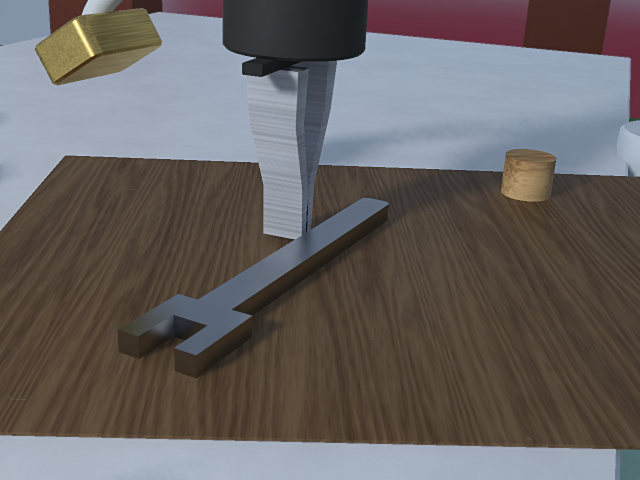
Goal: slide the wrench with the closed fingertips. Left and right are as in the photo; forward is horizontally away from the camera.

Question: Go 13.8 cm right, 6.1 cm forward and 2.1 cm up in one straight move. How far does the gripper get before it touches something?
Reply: About 0.7 cm
